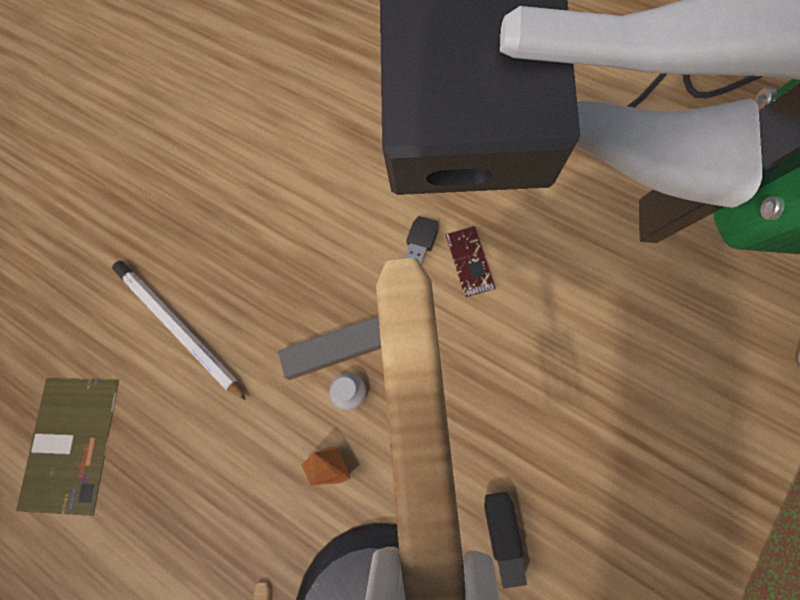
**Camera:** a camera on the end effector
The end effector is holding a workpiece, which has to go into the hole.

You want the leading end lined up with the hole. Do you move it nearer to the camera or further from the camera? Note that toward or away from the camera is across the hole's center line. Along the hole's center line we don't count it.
nearer

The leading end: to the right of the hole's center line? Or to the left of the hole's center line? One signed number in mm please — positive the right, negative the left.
-11

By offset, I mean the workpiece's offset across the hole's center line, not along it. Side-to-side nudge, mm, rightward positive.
11 mm

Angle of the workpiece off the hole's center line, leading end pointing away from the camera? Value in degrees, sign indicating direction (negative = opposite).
1

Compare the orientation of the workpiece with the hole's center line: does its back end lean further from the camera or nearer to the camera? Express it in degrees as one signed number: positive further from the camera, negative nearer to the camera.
-1
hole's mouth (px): (459, 177)
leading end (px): (401, 261)
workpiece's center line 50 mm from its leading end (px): (432, 571)
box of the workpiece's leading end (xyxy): [385, 258, 418, 264]
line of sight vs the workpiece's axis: 73°
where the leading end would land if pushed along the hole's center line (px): (399, 184)
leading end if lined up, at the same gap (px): (462, 256)
